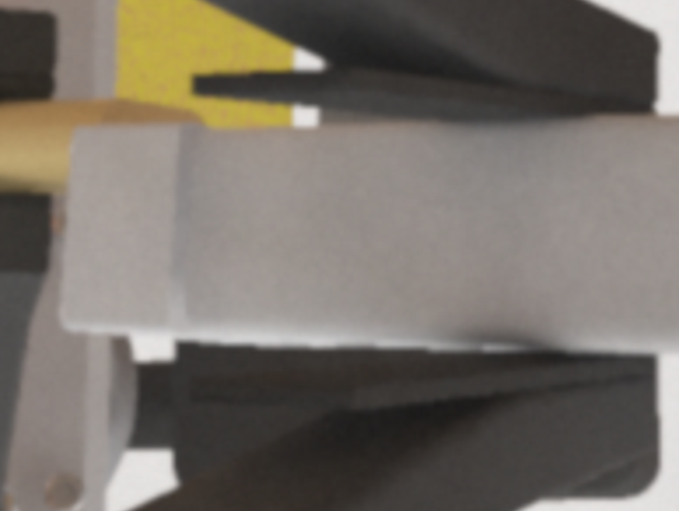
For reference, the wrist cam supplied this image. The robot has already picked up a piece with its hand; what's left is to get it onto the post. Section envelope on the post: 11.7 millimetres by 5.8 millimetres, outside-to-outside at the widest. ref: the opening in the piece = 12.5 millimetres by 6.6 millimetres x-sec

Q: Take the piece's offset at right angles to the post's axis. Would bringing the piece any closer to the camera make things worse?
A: Yes
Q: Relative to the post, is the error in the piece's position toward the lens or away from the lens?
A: Toward the lens
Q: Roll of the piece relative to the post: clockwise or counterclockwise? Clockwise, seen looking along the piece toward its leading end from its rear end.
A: clockwise
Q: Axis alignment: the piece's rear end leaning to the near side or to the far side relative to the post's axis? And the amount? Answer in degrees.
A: 0 degrees
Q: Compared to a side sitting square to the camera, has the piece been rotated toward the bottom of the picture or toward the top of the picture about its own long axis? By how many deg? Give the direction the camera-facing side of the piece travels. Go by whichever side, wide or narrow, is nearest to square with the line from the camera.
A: 5 degrees up
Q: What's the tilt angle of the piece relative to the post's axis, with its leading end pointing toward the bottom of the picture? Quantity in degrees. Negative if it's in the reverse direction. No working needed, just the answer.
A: 0
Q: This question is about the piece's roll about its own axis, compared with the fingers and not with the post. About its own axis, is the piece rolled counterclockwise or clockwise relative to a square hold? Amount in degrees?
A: 5 degrees clockwise
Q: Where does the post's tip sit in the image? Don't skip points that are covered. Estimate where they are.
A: x=156, y=146
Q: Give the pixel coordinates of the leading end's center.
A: x=158, y=239
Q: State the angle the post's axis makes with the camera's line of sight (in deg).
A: 51
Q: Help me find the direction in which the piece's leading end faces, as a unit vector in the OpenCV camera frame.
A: [-0.86, 0.00, 0.50]
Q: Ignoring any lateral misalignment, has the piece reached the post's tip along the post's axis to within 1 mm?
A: yes
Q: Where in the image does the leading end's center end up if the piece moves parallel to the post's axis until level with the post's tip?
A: x=152, y=239
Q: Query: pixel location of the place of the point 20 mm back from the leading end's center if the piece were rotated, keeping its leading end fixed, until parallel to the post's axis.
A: x=410, y=240
